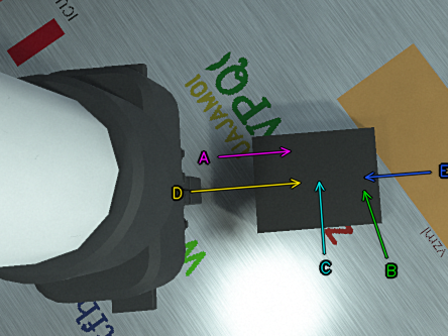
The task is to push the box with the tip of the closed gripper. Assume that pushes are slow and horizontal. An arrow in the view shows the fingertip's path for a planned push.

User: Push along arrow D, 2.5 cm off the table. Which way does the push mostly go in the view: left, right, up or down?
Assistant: right

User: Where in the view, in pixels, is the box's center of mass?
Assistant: (318, 180)

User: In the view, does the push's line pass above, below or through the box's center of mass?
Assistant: Through it

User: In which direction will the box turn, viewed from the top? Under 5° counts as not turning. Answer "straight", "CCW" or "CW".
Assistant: straight
